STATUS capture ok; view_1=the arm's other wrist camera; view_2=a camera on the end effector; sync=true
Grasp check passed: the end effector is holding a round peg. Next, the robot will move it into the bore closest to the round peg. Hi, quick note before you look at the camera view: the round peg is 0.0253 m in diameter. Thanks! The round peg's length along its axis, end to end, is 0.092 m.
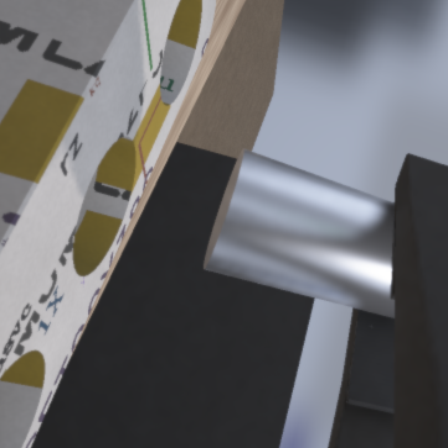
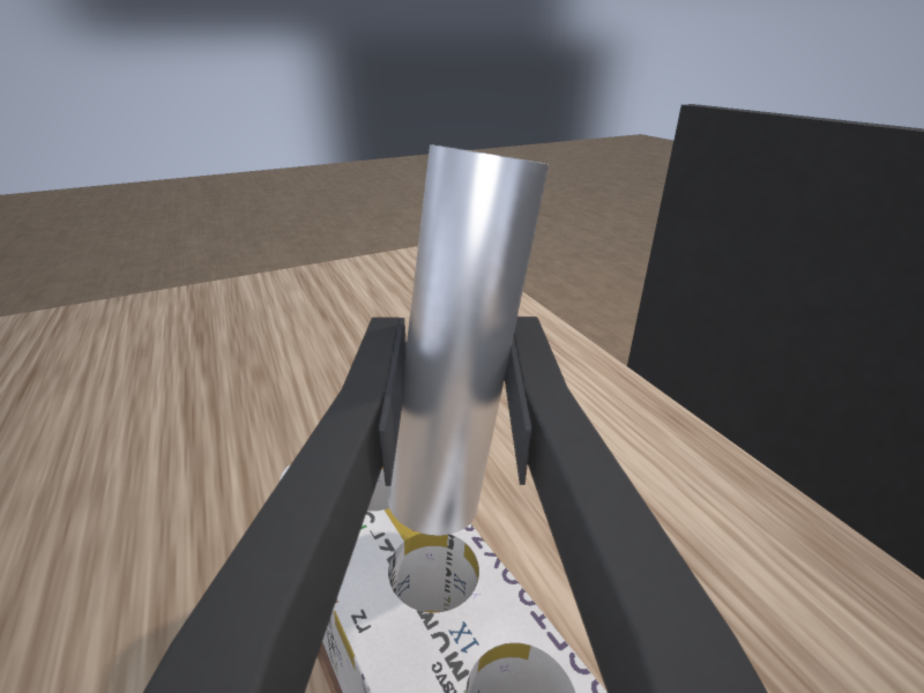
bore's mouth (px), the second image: (434, 568)
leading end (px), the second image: (433, 501)
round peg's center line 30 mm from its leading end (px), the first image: (360, 250)
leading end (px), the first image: (223, 208)
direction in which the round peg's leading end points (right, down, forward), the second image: [-0.15, 0.91, 0.38]

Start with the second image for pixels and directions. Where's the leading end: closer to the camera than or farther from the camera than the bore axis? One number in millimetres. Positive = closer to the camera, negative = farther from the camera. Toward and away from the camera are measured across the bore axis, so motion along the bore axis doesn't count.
-8.2

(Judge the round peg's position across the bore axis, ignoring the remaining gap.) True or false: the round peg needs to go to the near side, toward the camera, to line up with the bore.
True

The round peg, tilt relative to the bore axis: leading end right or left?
left
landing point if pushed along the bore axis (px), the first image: (126, 180)
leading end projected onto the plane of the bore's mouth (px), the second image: (431, 544)
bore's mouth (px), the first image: (107, 206)
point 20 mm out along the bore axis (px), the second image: (436, 520)

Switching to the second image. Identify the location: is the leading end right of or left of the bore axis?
left

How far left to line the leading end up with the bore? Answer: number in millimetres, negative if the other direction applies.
-1.0

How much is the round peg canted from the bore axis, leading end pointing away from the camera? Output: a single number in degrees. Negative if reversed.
-7

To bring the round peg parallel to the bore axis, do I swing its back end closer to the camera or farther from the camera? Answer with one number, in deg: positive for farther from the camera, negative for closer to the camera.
-7
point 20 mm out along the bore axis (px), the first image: (222, 237)
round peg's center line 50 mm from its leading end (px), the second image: (459, 339)
